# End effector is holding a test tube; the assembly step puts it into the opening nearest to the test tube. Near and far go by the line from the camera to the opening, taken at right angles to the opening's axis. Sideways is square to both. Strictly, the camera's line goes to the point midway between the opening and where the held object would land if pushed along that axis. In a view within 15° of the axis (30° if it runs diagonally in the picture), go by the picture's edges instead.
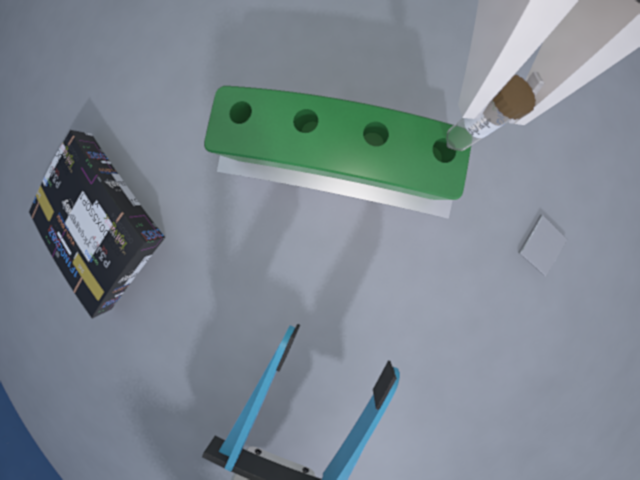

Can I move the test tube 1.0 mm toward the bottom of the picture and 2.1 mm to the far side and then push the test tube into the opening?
No. That move goes the wrong way. Swing the test tube's tail end 4° toward the bottom of the picture and 9° to the near side, pivoting on its leading end. Shift the test tube 1.0 mm toward the bottom of the picture and 2.1 mm to the near side. Then guide it straight in.
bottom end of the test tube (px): (449, 145)
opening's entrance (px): (444, 150)
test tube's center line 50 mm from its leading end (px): (514, 96)
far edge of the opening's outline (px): (454, 145)
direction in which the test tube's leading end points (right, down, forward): [0.00, 0.01, 1.00]
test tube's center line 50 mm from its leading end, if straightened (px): (502, 116)
